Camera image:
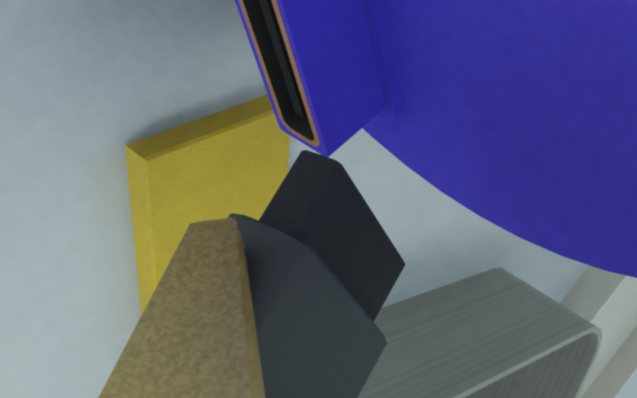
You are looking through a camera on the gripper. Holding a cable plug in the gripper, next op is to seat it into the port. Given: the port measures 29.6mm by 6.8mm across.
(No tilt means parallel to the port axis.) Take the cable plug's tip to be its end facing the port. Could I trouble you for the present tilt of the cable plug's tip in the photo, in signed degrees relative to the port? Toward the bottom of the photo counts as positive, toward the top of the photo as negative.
-17°
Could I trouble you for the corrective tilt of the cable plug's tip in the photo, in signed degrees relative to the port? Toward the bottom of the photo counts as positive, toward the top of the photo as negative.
+17°
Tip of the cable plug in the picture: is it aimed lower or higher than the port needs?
higher
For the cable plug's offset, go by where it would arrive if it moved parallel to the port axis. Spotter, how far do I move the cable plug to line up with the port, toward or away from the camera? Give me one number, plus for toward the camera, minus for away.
-1.2 mm
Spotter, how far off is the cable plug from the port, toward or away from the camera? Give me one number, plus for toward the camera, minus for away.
+1.2 mm
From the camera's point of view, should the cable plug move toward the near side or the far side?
Toward the far side.
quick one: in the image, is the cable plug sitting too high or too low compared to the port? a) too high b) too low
b
